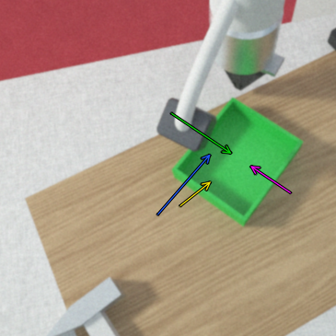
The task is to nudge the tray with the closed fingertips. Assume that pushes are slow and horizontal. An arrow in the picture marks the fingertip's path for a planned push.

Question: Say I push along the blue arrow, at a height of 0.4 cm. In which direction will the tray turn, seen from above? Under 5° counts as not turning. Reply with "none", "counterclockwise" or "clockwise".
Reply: clockwise
